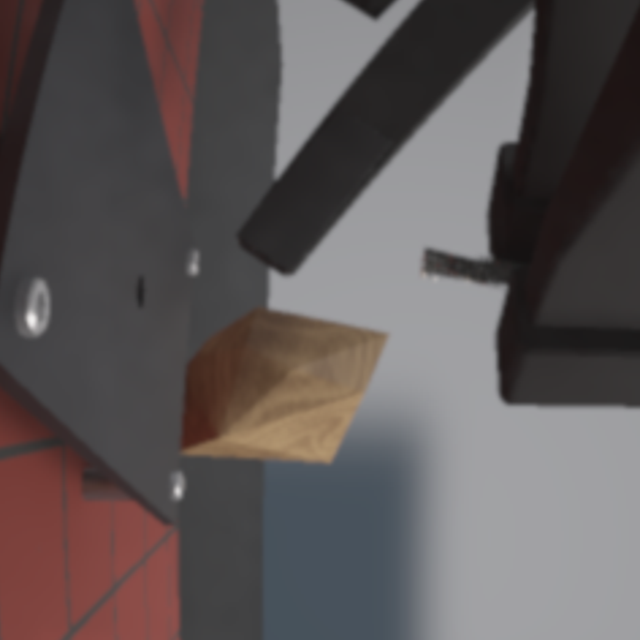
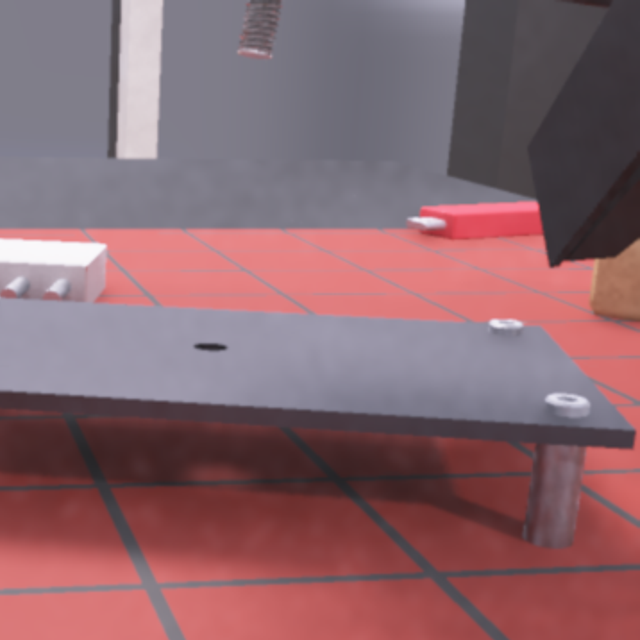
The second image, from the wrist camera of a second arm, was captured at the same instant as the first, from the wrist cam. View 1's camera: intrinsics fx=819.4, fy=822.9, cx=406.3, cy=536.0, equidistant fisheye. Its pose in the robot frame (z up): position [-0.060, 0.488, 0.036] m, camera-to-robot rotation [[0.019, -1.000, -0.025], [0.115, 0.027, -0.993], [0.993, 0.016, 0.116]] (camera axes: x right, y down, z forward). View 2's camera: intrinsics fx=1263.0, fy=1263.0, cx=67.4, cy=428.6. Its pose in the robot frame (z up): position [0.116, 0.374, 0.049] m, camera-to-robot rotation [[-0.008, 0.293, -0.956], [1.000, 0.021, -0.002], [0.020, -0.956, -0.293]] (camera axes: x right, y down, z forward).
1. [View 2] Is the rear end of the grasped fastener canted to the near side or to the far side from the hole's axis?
far side

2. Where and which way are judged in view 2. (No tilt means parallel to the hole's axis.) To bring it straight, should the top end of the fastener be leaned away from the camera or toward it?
Lean it 9 degrees toward the camera.

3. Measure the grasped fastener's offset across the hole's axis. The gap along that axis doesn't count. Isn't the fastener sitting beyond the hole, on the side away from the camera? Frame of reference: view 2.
No

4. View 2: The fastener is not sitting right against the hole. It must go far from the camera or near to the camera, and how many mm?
Far from the camera, by 3.3 mm.
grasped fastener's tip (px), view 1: [422, 262]
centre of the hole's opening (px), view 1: [140, 291]
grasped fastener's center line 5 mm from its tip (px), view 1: [464, 268]
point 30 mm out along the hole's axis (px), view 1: [386, 295]
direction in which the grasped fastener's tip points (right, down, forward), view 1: [-0.99, -0.16, 0.03]
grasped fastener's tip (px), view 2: [254, 55]
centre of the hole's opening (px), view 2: [210, 346]
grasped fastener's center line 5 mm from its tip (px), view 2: [263, 9]
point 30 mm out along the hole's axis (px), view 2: [224, 91]
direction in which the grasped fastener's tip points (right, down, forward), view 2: [-0.17, 0.97, 0.16]
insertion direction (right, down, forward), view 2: [-0.02, 0.96, 0.29]
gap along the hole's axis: 34.0 mm
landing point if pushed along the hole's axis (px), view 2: [236, 354]
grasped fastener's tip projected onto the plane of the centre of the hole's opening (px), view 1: [138, 256]
